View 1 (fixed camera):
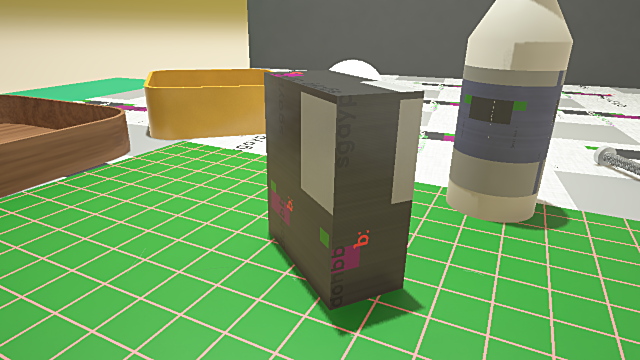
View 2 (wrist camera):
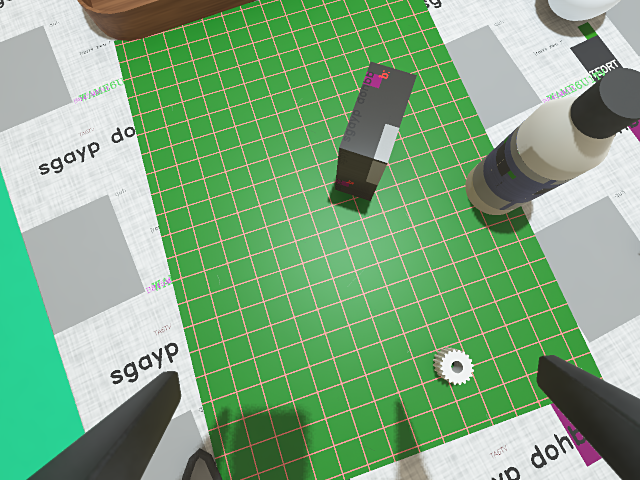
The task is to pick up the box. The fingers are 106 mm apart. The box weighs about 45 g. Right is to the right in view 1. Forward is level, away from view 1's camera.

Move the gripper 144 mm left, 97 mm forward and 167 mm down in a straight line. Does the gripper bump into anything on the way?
Yes.
